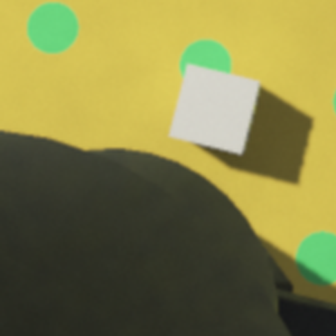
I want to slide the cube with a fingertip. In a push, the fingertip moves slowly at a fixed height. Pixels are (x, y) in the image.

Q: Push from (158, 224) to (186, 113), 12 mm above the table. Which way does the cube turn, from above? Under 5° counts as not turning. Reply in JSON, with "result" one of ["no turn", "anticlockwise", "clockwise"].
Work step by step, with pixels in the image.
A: In the image, it goes mostly up.
The center of mass is at (217, 109).
The push's line passes left of the center of mass.
Pushing up, left of the center of mass, turns it clockwise.
Answer: {"result": "clockwise"}
